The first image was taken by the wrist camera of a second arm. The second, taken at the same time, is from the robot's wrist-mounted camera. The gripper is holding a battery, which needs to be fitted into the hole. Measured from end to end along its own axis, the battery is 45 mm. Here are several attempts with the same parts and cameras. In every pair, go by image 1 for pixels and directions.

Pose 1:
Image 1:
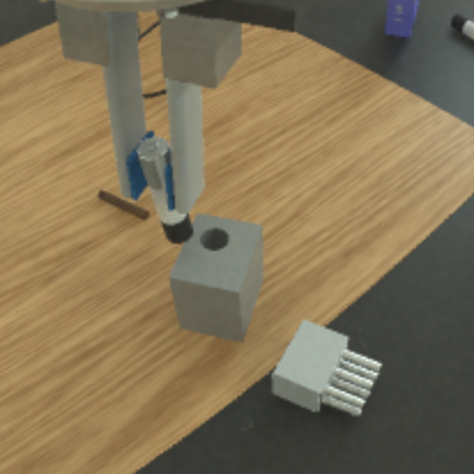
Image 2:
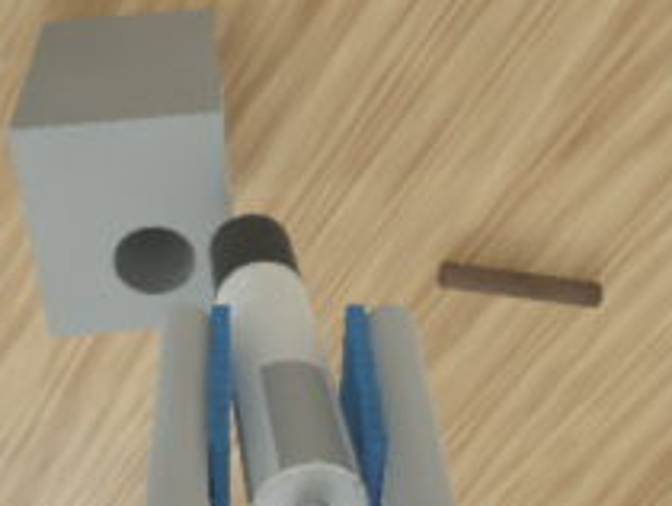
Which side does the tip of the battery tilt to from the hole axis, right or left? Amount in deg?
right, 5 degrees

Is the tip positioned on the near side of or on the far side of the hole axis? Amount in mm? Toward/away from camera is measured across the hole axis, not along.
far side, 2.6 mm
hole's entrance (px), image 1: (214, 239)
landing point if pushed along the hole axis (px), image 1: (180, 238)

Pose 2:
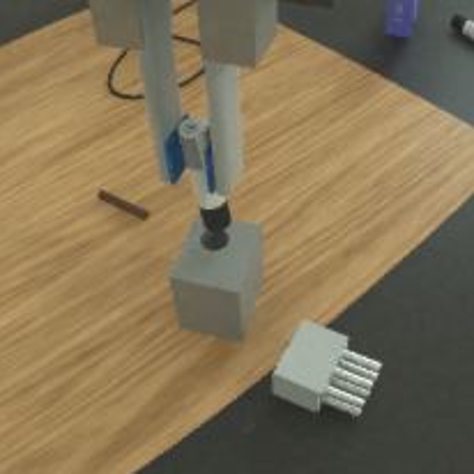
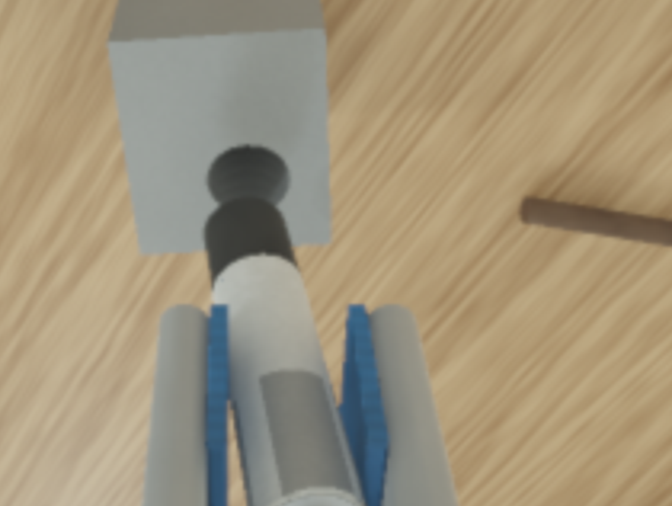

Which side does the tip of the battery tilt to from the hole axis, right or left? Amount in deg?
right, 6 degrees

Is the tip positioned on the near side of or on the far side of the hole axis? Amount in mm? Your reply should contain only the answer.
far side, 2.4 mm
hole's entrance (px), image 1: (214, 239)
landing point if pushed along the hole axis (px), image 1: (218, 234)

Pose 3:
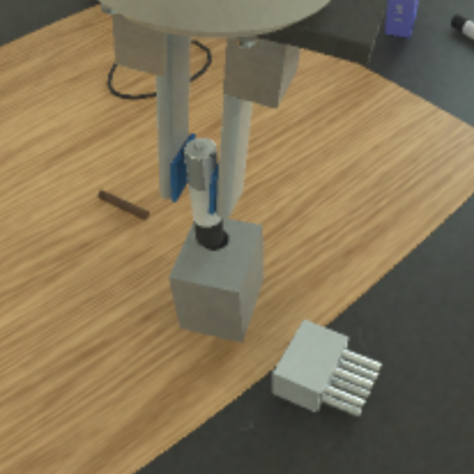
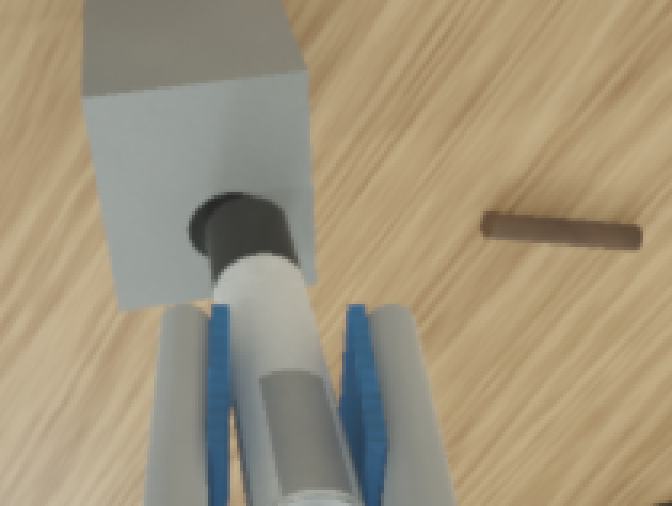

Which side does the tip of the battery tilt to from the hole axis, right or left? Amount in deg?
0 degrees

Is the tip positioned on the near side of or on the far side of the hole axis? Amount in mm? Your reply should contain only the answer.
far side, 1.0 mm
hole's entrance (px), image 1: (214, 239)
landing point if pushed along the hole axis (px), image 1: (209, 237)

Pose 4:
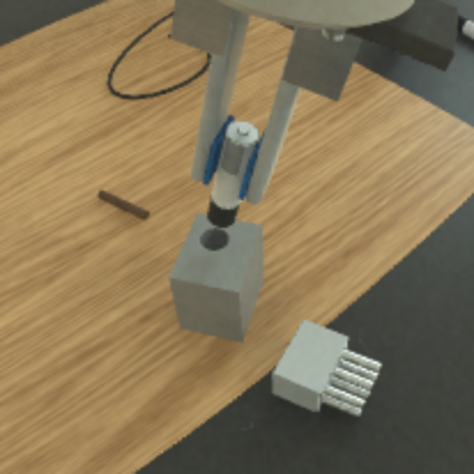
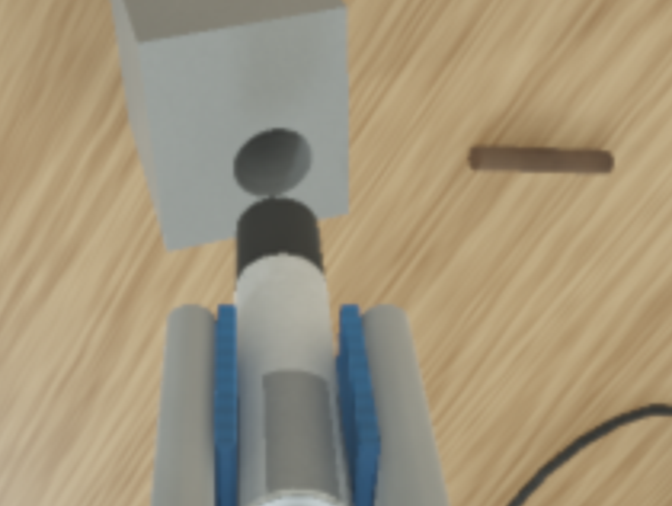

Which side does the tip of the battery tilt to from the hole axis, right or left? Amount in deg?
left, 12 degrees

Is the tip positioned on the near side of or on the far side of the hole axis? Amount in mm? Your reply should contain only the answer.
far side, 2.2 mm
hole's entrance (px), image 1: (214, 239)
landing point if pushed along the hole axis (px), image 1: (222, 234)

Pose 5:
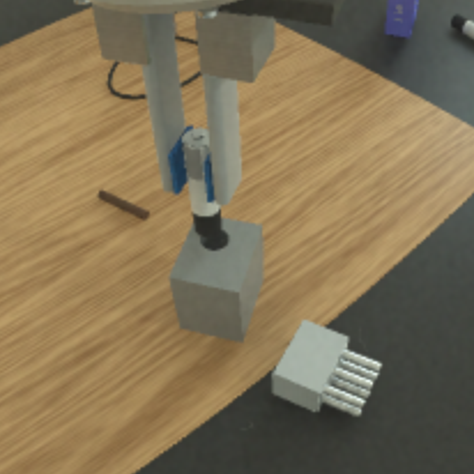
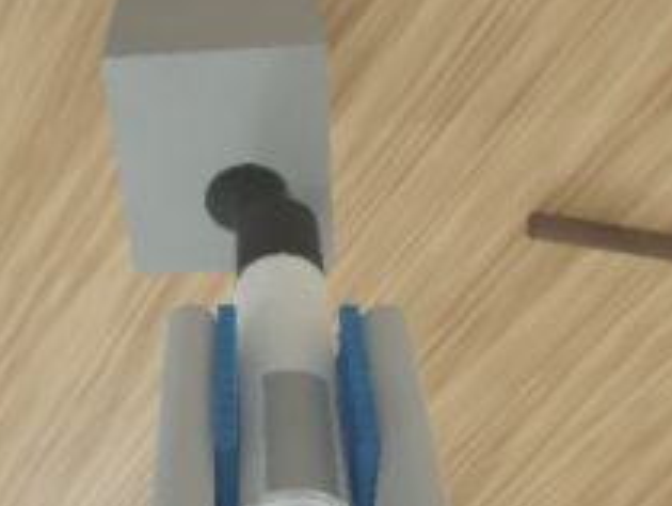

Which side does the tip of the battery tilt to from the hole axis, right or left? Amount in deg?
0 degrees

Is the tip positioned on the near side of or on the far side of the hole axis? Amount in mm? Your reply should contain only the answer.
far side, 4.7 mm
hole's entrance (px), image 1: (214, 239)
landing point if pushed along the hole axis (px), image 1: (208, 230)
